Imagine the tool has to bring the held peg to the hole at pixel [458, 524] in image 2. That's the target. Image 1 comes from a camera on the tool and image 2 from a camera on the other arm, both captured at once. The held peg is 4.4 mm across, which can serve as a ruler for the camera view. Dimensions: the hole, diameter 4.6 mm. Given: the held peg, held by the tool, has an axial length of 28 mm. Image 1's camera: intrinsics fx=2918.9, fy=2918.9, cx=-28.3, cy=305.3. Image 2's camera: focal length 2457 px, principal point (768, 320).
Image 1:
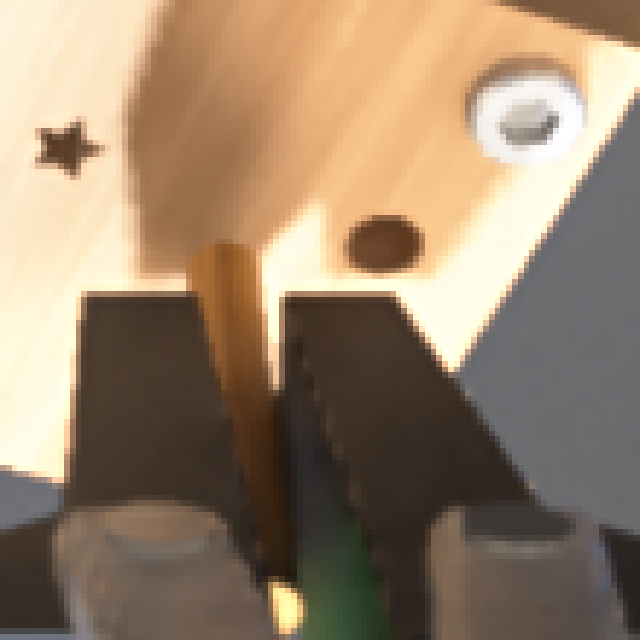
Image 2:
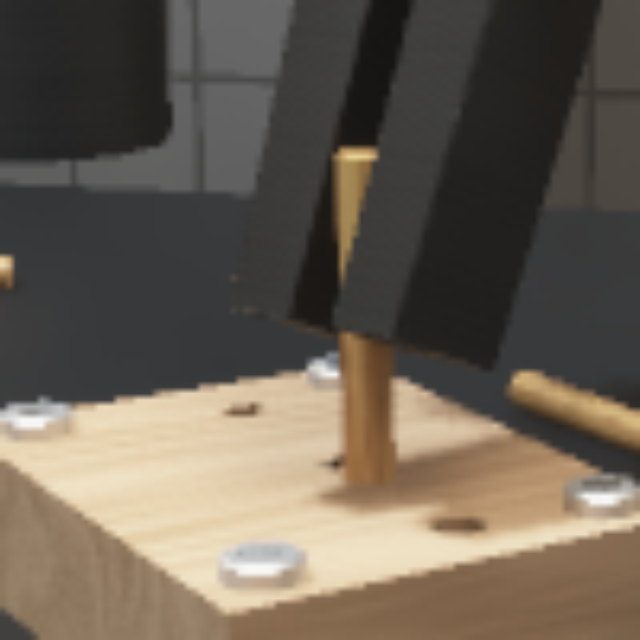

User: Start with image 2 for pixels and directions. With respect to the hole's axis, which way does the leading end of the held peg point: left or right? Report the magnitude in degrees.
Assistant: 0 degrees
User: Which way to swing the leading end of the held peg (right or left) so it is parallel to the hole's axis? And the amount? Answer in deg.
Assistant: 0 degrees
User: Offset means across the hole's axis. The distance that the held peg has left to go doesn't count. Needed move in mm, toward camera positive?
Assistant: 6 mm
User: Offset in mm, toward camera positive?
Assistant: -6 mm
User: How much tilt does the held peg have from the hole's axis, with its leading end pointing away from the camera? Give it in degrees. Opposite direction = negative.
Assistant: 0
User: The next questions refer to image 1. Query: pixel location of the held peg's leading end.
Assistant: (223, 271)
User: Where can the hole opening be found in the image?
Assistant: (383, 247)
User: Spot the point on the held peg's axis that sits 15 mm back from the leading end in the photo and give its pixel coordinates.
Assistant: (240, 446)
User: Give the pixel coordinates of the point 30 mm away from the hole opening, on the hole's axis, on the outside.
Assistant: (447, 615)
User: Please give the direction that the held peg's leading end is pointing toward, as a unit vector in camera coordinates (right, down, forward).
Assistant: [0.00, -0.64, 0.77]
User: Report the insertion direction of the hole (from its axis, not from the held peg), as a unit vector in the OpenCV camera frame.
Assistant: [0.00, -0.64, 0.77]
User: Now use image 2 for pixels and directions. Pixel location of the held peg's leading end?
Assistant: (369, 476)
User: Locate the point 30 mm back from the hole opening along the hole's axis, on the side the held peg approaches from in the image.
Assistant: (455, 166)
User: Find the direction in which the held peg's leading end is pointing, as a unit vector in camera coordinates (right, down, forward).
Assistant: [-0.02, 0.97, 0.24]
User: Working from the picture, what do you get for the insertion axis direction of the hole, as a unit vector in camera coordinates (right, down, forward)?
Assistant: [-0.02, 0.97, 0.24]
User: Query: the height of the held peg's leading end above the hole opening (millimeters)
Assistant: 2 mm
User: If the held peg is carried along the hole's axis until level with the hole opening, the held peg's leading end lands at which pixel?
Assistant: (370, 502)
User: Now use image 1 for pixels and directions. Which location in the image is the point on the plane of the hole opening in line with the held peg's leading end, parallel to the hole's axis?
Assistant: (221, 245)
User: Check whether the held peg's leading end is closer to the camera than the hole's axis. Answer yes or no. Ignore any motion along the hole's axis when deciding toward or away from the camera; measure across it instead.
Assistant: yes
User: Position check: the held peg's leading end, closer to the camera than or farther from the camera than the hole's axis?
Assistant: closer
